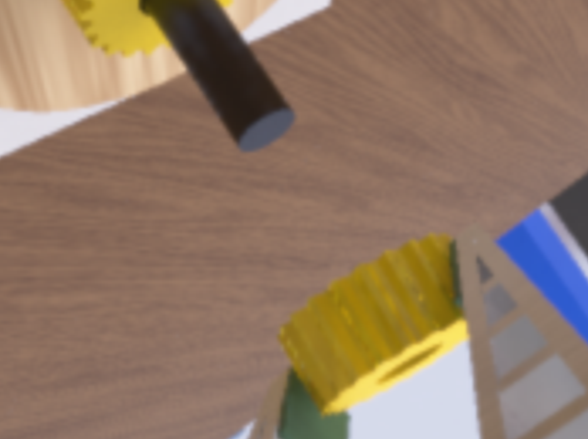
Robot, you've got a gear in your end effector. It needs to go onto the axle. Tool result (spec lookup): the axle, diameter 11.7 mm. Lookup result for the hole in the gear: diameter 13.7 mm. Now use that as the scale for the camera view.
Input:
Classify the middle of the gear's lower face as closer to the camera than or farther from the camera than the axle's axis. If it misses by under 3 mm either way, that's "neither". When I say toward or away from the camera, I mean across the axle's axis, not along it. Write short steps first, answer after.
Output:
Leading end at (365, 289), axle at (267, 131)
Gap along the axis ≈ 32.2 mm
Pushed straight on, it lands at (266, 142)
Its miss has a component of 9.2 px farther from the camera
Scale that way ≈ 2.15 px/mm
Offset = 9.2 / 2.15 = 4.3 mm
So: Farther

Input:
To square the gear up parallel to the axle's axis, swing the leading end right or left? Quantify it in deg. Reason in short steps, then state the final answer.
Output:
Leading end at (365, 289)
10 mm back along its center line: (393, 337)
If it were straight, that would be at (396, 336)
The difference has a component of 2.9 px left
At about 5.72 px/mm, that's 2.9 / 5.72 = 0.5 mm
Its back end leans asin(0.5 / 10) = 3° that way, so its leading end points right
So: 3 degrees left
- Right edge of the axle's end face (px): (294, 112)
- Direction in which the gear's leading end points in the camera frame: [-0.51, -0.85, 0.12]
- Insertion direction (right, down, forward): [-0.55, -0.83, 0.11]
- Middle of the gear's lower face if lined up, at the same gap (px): (367, 281)
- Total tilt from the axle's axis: 3 degrees
